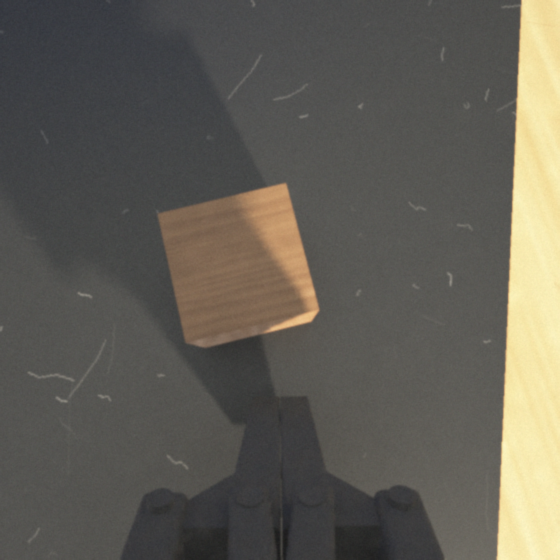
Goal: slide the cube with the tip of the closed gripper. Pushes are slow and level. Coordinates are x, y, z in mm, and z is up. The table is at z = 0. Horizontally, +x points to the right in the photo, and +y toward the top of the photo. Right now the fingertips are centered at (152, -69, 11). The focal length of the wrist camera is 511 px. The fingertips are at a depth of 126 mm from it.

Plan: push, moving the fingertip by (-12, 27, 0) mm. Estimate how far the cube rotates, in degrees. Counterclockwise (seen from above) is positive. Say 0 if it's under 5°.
-14
